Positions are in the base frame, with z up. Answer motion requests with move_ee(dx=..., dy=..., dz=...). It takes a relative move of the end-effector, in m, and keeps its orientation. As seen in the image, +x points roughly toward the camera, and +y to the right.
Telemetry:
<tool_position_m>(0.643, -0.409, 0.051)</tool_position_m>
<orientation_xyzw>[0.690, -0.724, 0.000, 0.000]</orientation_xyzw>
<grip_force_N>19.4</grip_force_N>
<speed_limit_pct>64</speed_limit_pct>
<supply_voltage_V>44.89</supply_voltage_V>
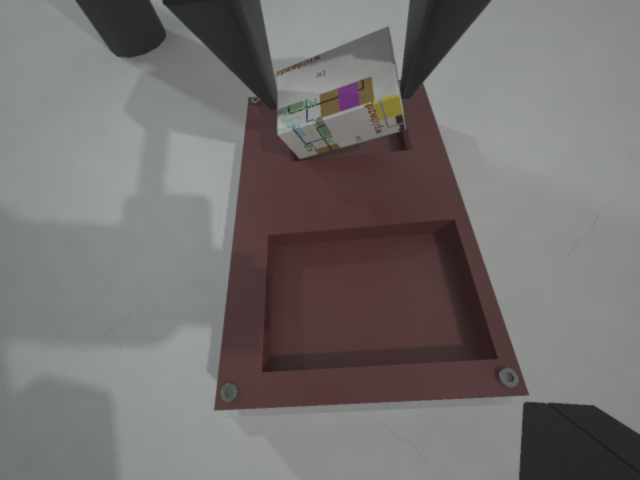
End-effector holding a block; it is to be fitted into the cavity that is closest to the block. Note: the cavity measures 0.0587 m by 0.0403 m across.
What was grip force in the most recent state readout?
19.4 N

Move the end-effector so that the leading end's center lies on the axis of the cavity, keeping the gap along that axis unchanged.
move_ee(dx=-0.008, dy=0.000, dz=0.000)
